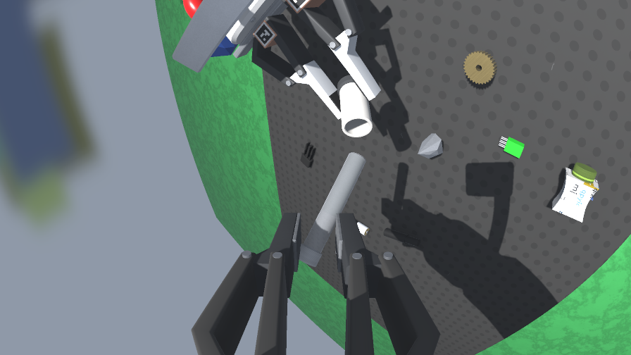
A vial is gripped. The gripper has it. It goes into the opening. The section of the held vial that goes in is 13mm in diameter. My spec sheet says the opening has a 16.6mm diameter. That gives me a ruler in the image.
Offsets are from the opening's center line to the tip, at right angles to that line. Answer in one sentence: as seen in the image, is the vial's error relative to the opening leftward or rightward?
Its error is leftward.
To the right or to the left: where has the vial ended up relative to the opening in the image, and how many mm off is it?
To the left, 1.7 mm
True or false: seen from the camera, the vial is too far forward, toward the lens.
False
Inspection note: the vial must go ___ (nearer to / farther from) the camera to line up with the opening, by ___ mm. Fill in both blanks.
Nearer to, 16.8 mm
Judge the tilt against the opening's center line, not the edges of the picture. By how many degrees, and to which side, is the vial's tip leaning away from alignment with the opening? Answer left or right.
29.4 degrees, right
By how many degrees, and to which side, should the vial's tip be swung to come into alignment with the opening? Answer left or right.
29.4 degrees, left
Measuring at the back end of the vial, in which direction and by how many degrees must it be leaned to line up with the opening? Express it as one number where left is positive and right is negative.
-29.4°
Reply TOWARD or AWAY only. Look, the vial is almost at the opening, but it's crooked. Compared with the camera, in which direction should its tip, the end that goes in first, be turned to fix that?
AWAY
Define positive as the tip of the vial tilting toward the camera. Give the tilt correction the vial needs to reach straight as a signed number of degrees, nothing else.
-13.8
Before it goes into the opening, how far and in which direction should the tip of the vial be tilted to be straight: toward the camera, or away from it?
13.8° away from the camera
